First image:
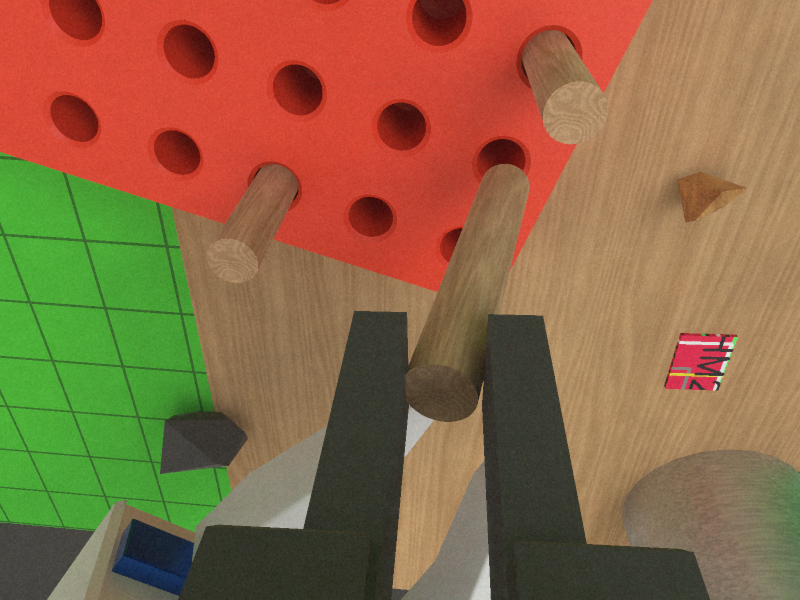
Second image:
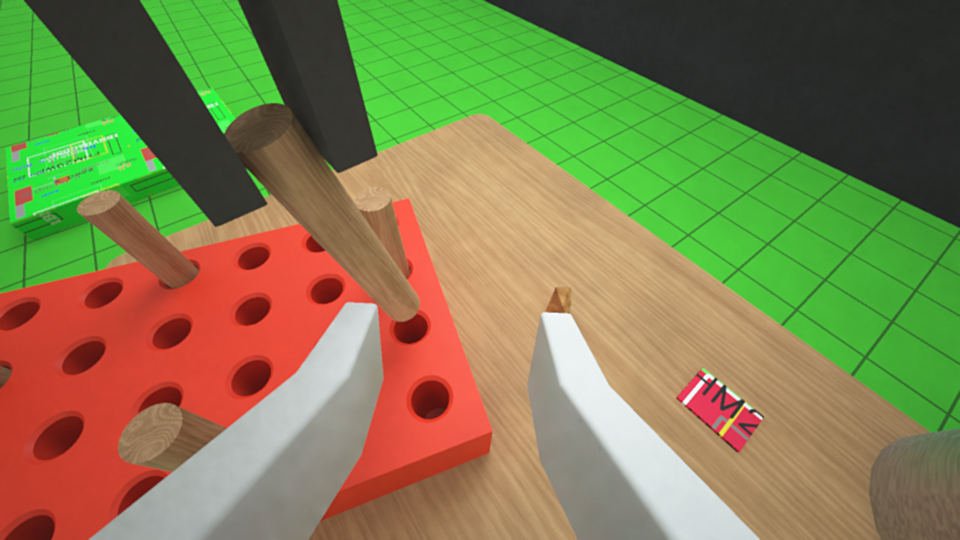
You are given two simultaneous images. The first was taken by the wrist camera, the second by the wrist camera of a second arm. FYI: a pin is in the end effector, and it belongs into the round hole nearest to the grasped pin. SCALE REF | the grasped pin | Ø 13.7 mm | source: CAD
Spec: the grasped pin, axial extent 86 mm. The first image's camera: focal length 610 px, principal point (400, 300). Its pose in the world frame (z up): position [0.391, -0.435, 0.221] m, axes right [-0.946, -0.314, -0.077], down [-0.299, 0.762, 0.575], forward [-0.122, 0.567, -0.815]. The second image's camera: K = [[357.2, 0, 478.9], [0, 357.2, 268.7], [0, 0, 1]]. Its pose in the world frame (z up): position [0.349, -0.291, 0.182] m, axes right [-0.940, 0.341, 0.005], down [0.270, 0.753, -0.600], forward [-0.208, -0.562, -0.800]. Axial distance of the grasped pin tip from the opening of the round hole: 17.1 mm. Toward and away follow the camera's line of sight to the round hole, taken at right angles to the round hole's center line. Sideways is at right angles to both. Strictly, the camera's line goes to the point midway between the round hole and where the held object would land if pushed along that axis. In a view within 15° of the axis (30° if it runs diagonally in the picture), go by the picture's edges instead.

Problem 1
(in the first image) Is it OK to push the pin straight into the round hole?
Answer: No. Tilt the pin's tail end 11 degrees right, pivoting on its tip. Then push it straight in.
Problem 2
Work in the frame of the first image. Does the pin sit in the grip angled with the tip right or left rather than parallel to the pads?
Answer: right
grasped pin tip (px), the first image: (505, 186)
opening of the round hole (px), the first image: (501, 164)
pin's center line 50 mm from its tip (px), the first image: (474, 282)
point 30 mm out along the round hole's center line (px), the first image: (507, 208)
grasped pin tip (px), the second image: (403, 305)
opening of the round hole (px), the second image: (410, 326)
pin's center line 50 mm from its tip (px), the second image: (345, 233)
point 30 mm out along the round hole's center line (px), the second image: (397, 288)
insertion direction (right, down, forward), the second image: [0.00, 0.60, 0.80]
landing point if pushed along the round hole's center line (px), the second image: (409, 325)
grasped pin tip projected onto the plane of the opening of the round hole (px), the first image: (501, 162)
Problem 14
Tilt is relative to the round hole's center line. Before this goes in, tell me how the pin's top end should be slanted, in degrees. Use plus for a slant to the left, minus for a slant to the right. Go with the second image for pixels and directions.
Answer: -10°
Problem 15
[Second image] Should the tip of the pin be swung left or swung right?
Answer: It should be swung left.
